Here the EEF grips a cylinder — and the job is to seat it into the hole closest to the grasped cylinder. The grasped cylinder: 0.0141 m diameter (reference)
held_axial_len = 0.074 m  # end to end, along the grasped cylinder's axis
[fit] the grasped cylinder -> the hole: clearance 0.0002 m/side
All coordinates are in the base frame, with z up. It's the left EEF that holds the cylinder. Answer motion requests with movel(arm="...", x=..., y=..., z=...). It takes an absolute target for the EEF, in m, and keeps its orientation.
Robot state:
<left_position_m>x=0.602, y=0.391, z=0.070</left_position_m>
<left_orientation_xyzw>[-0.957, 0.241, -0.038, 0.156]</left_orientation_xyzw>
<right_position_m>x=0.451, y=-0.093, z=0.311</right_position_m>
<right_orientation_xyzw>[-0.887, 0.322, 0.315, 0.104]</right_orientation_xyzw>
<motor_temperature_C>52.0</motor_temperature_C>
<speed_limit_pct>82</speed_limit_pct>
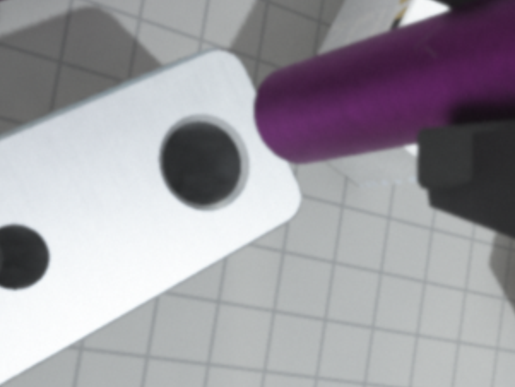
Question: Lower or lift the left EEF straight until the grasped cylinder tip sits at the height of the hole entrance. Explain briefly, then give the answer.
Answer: Now at x=0.602, y=0.391, z=0.070
Move by x=0.000, y=0.000, z=-0.033
x: 0.602 + 0.000 = 0.602
y: 0.391 + 0.000 = 0.391
z: 0.070 - 0.033 = 0.037
Answer: movel(arm="left", x=0.602, y=0.391, z=0.037)
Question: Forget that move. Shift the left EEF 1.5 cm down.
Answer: movel(arm="left", x=0.602, y=0.391, z=0.055)
